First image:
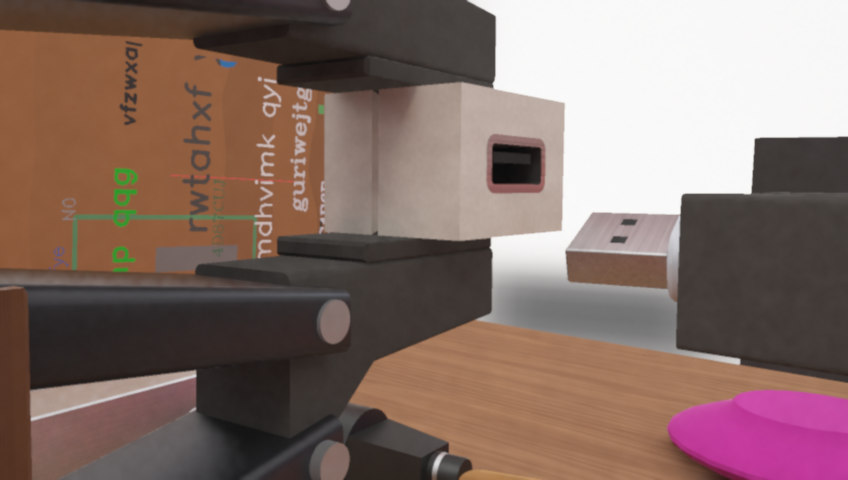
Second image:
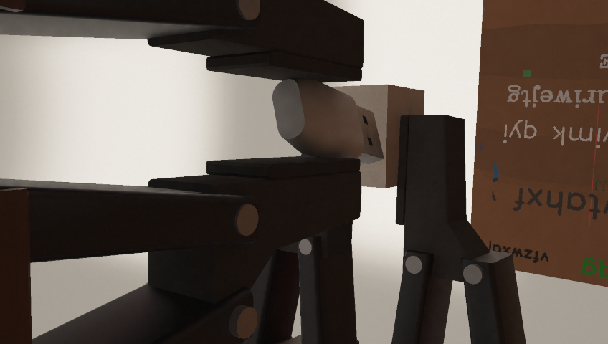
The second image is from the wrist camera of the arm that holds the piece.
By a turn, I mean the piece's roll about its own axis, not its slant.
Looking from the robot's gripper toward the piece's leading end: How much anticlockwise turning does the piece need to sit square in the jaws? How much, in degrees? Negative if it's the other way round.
-21
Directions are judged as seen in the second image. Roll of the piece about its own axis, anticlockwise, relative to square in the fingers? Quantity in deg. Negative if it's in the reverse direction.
+21
